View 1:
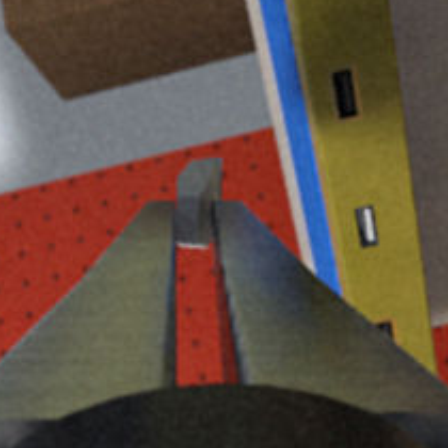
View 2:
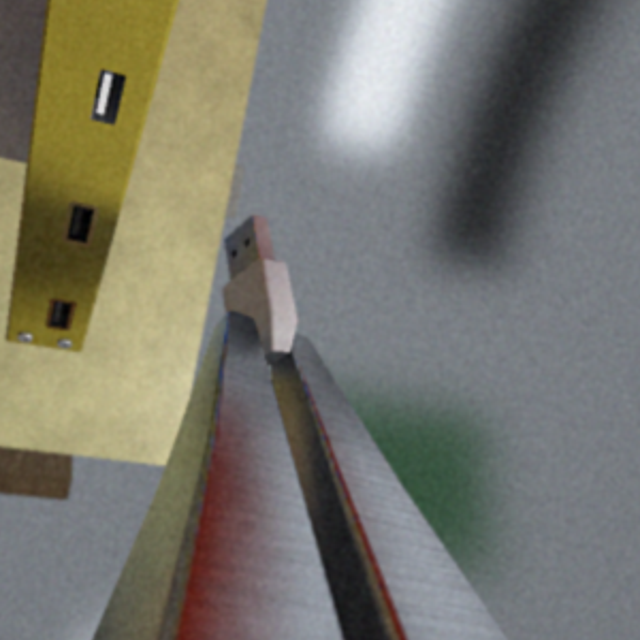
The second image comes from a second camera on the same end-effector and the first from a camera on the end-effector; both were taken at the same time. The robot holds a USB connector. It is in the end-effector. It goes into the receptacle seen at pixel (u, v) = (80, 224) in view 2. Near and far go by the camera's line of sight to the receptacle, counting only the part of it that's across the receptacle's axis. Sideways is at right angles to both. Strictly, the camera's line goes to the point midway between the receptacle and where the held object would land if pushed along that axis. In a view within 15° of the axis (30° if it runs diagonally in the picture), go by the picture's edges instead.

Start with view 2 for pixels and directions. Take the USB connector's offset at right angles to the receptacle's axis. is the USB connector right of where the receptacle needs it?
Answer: yes

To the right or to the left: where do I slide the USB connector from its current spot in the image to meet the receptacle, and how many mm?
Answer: To the left, 38.1 mm

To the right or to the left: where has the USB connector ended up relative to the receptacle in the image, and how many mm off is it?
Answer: To the right, 38.1 mm

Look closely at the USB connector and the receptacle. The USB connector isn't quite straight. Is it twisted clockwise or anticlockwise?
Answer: clockwise

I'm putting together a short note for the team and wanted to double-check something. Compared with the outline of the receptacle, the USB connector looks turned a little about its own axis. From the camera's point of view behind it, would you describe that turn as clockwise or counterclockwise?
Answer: Clockwise

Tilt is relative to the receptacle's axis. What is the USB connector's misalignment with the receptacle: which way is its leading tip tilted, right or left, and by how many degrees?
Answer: Left, 8.9 degrees

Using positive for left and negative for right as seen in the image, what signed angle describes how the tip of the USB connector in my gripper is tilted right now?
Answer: 8.9°

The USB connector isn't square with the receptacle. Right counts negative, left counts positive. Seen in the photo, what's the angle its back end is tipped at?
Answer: -8.9°

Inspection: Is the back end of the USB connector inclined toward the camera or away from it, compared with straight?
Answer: The back end is inclined 12.1° away from the camera.

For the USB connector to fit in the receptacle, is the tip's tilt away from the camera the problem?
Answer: No

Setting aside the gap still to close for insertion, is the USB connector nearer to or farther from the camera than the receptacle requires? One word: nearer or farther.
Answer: nearer

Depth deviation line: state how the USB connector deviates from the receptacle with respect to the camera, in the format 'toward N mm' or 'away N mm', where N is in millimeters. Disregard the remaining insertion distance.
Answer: toward 6.6 mm
